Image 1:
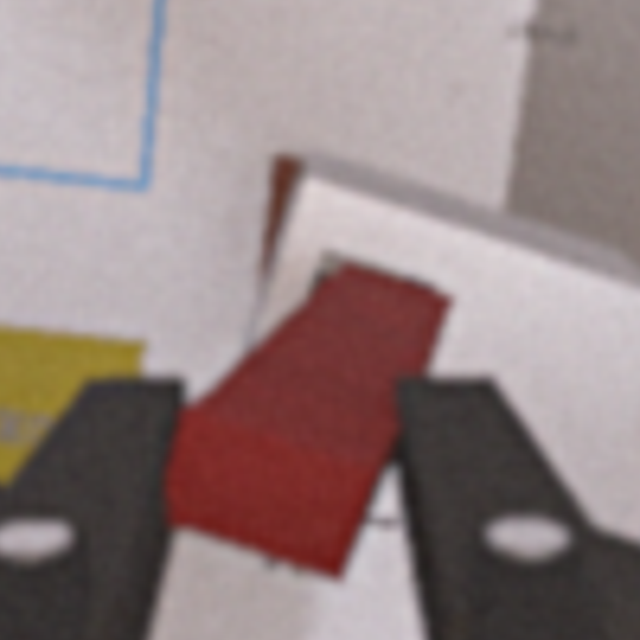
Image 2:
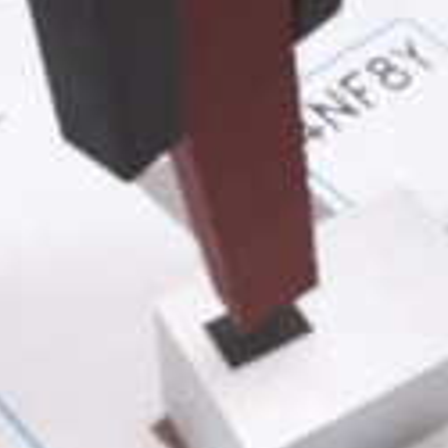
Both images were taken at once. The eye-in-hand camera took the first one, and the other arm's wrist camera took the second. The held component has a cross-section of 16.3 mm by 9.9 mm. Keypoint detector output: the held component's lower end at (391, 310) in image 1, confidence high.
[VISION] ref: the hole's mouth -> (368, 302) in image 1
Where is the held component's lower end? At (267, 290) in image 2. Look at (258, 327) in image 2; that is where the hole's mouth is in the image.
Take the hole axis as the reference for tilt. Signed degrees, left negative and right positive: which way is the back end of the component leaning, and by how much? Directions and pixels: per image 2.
-8°
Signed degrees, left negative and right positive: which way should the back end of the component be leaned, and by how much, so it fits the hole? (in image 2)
+8°
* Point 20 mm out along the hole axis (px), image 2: (263, 269)
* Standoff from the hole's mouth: 9 mm
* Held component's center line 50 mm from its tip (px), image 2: (233, 133)
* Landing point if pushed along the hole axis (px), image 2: (264, 315)
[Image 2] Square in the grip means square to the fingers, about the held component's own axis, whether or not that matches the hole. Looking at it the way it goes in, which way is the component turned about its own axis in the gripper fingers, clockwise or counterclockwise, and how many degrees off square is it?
17° clockwise
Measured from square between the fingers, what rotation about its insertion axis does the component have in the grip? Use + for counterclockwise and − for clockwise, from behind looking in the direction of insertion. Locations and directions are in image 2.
-17°
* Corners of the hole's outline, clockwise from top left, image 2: (200, 324), (283, 283), (316, 330), (232, 373)
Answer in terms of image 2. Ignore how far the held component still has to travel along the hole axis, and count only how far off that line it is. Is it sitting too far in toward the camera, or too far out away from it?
Too far out away from it
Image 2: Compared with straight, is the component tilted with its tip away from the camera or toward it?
It's tilted with its tip away from the camera.
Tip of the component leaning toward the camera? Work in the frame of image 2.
No
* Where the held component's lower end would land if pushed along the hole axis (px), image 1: (387, 297)
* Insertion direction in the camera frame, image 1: [-0.01, -0.27, 0.96]
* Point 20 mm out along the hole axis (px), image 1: (374, 334)
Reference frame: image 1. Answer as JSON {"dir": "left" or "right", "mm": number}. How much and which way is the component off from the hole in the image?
{"dir": "right", "mm": 3}
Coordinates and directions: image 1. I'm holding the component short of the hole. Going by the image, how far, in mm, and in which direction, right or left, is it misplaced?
3 mm, right
